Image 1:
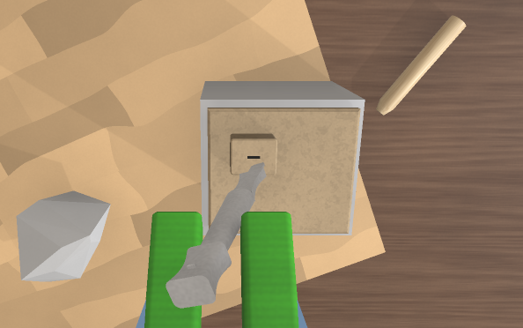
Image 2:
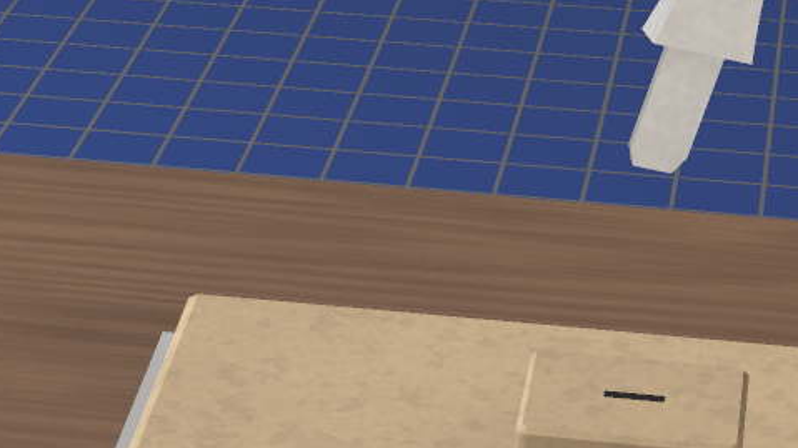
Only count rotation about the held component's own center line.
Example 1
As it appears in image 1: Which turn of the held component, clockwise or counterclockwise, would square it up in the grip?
clockwise
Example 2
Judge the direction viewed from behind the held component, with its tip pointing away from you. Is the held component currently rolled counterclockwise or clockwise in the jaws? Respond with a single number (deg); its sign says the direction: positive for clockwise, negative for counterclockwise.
-21
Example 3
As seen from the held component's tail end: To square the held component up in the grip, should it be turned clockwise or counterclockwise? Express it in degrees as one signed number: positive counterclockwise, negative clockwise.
-21
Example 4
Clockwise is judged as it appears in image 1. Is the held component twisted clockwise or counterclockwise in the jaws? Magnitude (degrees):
21 degrees counterclockwise
